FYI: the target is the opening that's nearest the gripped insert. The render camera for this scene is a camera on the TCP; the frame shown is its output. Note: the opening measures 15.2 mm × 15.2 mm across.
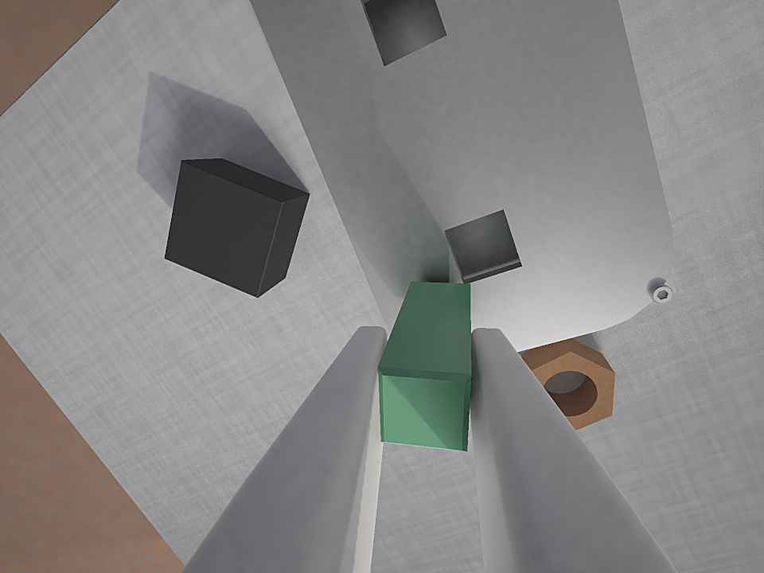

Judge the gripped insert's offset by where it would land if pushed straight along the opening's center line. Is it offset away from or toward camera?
Away
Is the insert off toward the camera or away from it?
away
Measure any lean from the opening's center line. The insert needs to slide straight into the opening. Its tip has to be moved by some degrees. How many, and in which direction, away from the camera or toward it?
2 degrees, away from the camera.
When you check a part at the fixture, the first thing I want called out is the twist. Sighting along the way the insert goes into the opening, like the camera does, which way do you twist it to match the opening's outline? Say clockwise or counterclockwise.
counterclockwise
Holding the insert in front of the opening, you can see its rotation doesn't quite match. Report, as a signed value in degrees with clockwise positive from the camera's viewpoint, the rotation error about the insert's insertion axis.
+21 degrees
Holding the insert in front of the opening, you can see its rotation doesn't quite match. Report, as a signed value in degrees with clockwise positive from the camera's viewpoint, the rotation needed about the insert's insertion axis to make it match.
-21 degrees
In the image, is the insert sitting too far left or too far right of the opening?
Left
